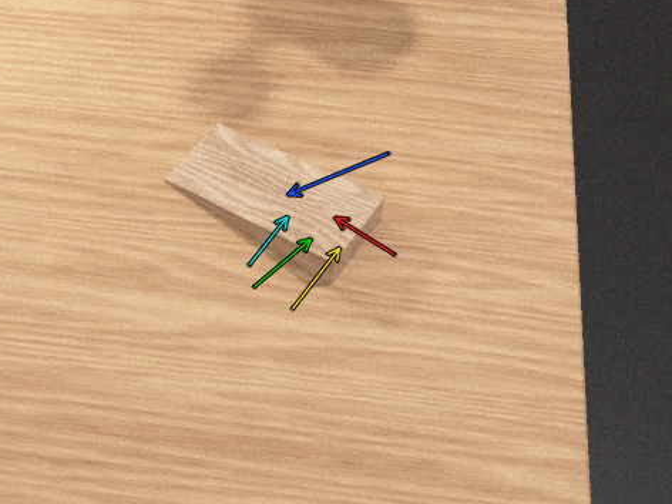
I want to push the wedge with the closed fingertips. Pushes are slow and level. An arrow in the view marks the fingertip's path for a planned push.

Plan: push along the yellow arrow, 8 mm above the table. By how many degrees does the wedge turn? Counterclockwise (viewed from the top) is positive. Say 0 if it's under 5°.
30
